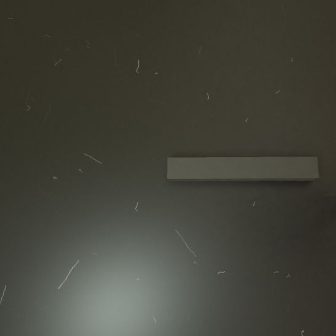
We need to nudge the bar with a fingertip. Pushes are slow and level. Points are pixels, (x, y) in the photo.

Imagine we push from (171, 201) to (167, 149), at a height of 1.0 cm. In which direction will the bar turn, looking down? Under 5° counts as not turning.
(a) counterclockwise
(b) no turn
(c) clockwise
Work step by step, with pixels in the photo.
In the photo, it goes mostly up.
The center of mass is at (241, 169).
The push's line passes left of the center of mass.
Pushing up, left of the center of mass, turns it clockwise.
Answer: c
